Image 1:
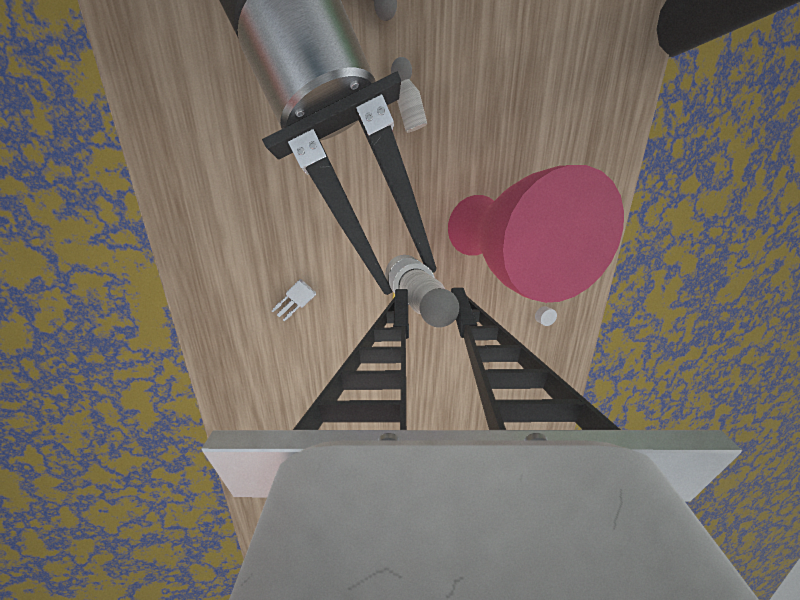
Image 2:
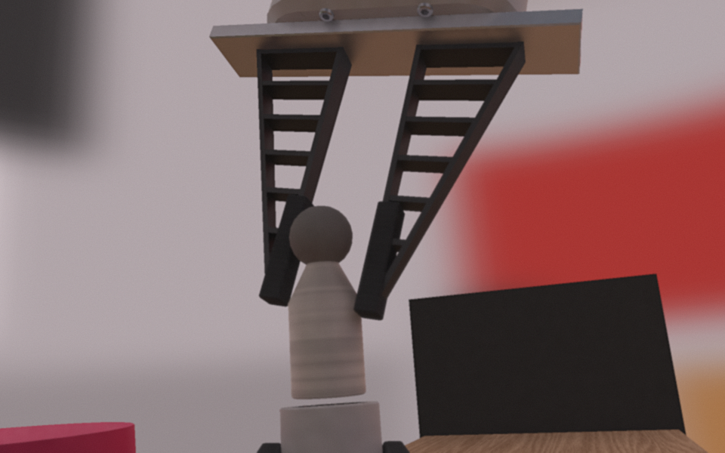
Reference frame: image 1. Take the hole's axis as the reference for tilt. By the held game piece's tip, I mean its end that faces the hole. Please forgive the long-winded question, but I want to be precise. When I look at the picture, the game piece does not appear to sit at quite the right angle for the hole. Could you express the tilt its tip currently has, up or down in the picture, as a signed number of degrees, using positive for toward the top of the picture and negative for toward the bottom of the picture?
-3°
